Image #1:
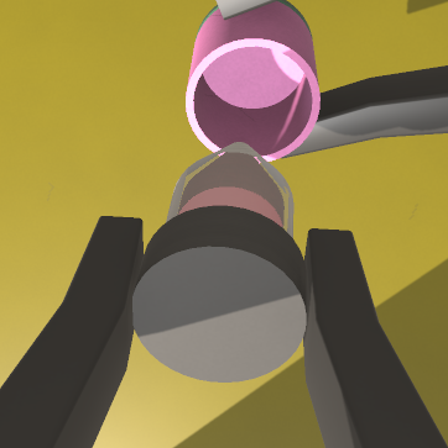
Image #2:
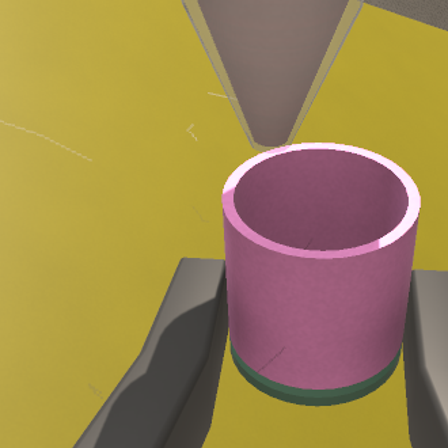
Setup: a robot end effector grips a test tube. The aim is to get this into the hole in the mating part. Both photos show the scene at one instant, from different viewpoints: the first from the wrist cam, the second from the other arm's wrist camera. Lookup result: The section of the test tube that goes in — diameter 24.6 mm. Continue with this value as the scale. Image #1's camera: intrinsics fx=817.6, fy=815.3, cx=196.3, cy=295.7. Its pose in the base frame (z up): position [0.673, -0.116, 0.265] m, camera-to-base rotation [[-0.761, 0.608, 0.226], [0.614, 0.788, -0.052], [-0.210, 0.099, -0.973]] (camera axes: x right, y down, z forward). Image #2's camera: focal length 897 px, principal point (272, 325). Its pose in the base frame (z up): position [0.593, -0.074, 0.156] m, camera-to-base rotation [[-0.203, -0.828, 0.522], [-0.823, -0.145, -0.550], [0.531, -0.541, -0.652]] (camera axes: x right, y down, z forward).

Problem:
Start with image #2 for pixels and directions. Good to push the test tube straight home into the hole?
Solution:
No. Swing the test tube's tail end 2° towards the camera, pivoting on its tip. Move the test tube 7.7 mm right and 6.5 mm towards the camera. Then push it straight in.
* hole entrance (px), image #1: (252, 104)
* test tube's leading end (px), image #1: (239, 154)
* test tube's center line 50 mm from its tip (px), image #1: (221, 289)
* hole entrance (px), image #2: (320, 196)
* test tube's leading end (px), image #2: (270, 142)
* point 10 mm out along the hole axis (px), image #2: (322, 138)
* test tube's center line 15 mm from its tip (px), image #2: (271, 48)
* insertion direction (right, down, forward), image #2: [0.01, 0.73, 0.69]
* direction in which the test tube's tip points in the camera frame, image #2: [-0.01, 0.75, 0.66]
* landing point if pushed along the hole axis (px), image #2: (270, 171)
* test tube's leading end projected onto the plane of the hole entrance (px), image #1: (239, 143)

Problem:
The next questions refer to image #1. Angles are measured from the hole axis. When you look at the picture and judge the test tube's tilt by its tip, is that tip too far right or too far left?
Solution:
The tip is too far right.

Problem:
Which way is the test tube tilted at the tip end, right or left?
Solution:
Right
